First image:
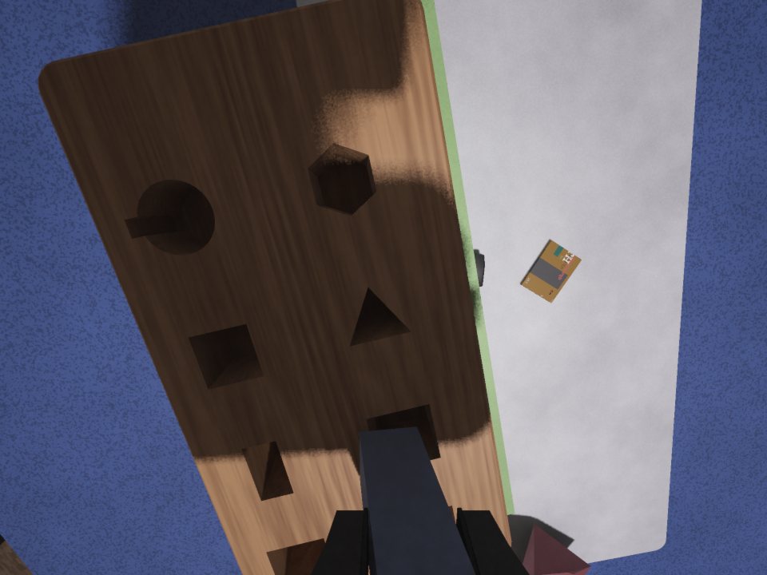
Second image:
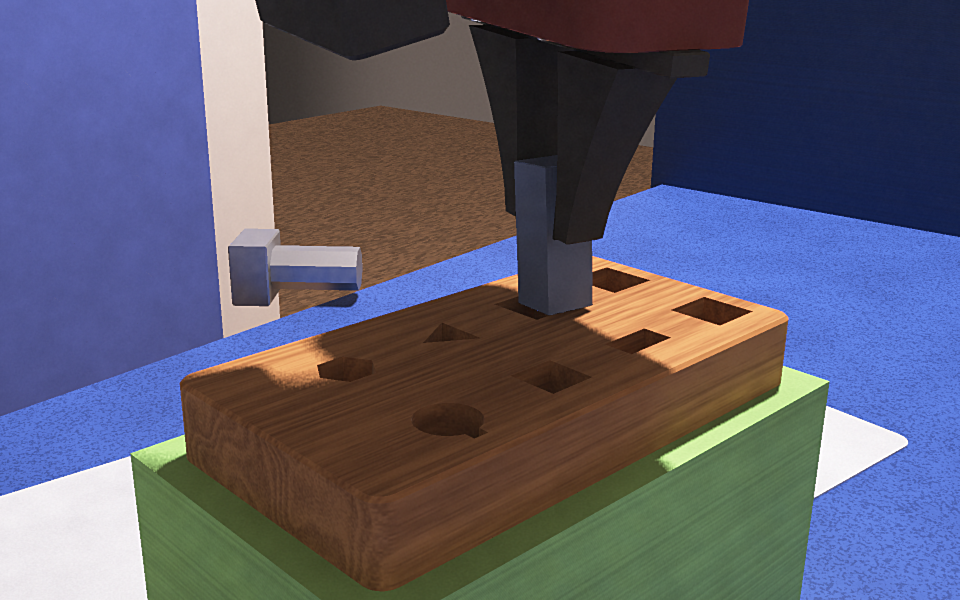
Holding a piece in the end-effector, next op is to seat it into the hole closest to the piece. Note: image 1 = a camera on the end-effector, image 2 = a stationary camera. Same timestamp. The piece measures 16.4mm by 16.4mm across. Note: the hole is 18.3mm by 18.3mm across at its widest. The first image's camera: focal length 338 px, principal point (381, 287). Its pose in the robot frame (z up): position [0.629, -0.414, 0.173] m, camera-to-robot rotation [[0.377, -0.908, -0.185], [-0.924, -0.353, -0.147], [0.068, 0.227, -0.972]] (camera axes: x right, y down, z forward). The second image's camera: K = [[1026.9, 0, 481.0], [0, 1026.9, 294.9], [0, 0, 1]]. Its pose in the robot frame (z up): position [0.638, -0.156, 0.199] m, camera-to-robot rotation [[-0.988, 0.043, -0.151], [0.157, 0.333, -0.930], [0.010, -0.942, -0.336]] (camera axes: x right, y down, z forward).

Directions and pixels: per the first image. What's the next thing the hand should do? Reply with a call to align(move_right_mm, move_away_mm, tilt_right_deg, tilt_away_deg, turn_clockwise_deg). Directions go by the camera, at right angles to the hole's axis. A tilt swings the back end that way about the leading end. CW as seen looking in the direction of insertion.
align(5.3, -3.3, -4, 0, -13)

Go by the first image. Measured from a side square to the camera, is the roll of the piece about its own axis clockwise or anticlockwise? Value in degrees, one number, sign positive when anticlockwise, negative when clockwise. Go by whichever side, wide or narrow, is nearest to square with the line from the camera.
-12

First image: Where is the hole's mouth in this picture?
(404, 438)

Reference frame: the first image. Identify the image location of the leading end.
(388, 453)

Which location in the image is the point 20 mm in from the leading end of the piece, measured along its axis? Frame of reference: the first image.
(402, 513)

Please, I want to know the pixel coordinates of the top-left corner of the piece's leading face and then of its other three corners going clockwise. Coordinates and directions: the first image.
(359, 431), (416, 426), (415, 475), (360, 481)

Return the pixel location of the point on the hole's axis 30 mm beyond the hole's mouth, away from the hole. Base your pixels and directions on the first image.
(424, 537)

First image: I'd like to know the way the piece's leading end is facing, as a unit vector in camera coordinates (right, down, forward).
[-0.14, -0.21, 0.97]

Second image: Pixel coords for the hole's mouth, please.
(535, 304)

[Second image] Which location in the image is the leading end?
(555, 304)

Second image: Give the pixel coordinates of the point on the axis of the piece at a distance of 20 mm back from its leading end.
(554, 241)

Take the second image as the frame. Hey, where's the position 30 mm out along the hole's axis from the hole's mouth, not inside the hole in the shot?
(538, 211)

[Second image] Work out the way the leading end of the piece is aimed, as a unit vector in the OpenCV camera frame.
[0.04, 0.96, 0.28]

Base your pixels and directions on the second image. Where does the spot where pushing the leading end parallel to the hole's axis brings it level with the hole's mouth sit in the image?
(555, 307)

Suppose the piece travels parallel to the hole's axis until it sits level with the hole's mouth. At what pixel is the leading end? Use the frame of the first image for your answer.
(387, 451)

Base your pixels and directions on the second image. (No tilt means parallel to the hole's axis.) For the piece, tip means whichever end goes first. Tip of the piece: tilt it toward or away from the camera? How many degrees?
Away, 3°

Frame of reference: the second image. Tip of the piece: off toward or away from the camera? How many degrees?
Toward, 3°
